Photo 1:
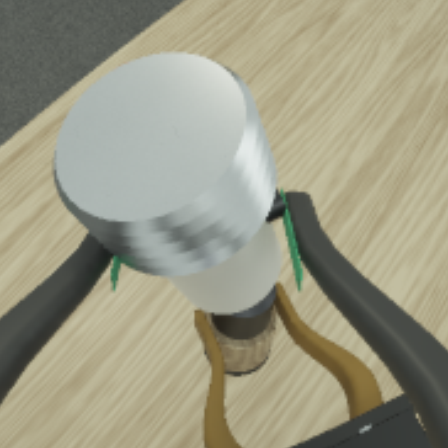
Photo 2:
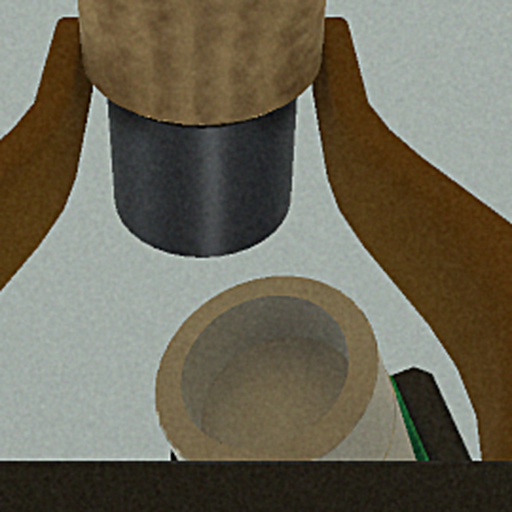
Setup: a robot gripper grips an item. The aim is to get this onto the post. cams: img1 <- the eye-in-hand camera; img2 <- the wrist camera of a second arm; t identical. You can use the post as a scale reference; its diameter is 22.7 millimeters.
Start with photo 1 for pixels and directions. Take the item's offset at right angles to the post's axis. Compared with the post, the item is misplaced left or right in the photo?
Left

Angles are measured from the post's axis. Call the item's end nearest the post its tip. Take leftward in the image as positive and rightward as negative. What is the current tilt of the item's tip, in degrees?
-15.1°

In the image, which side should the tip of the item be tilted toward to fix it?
Left

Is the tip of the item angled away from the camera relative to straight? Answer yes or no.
yes

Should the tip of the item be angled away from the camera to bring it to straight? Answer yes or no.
no

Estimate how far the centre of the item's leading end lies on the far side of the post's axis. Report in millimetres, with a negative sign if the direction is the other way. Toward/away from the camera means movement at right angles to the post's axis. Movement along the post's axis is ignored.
-7.4

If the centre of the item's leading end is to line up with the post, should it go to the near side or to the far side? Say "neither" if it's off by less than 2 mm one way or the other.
Far side

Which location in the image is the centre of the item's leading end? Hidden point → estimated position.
[228, 262]

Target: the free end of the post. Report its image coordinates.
[243, 285]

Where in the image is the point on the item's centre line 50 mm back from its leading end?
[175, 177]

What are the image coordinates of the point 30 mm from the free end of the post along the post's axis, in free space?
[249, 237]

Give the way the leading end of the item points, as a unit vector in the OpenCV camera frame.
[0.27, 0.50, 0.82]

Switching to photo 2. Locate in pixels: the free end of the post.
[202, 203]

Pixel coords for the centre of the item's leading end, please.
[263, 366]

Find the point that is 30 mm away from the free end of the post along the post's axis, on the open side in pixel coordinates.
[203, 357]

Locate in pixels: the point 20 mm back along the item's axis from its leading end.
[298, 449]

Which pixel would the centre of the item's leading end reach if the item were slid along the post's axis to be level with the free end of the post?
[269, 224]

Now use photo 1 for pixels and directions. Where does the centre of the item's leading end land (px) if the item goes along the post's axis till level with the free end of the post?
[225, 303]

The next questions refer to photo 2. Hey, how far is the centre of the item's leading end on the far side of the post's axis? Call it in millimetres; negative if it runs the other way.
-3.5

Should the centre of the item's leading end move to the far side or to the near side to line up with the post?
Far side
